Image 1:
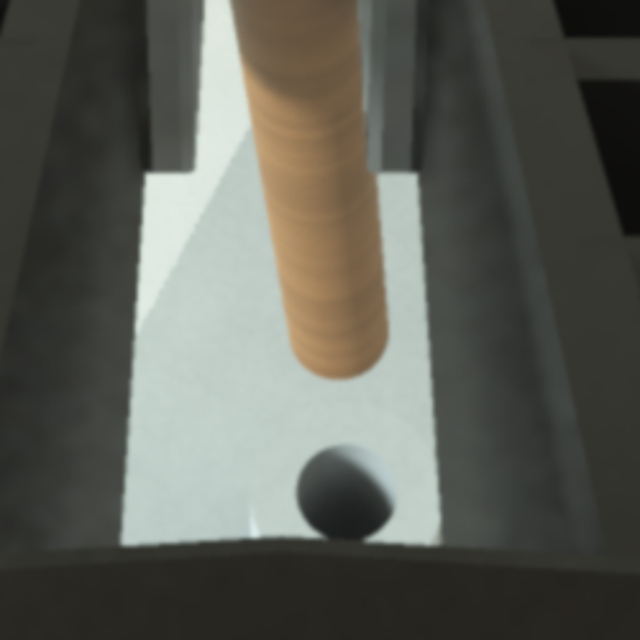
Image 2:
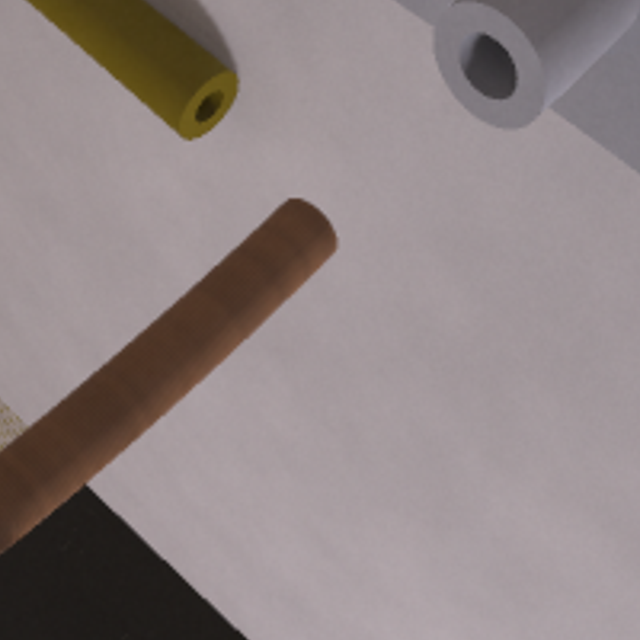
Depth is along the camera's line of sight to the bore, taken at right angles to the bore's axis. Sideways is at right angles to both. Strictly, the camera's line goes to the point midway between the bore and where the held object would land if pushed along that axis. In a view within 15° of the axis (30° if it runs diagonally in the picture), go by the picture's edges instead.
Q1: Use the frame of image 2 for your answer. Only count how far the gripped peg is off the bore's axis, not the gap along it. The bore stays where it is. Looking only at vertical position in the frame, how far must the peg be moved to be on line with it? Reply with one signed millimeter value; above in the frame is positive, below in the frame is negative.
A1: +1 mm
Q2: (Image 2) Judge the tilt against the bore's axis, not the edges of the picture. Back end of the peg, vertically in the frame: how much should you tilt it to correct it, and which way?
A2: 5°, up
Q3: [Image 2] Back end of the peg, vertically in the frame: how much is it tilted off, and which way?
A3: 5°, down
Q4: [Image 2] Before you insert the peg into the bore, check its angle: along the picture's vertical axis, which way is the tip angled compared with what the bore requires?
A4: Up
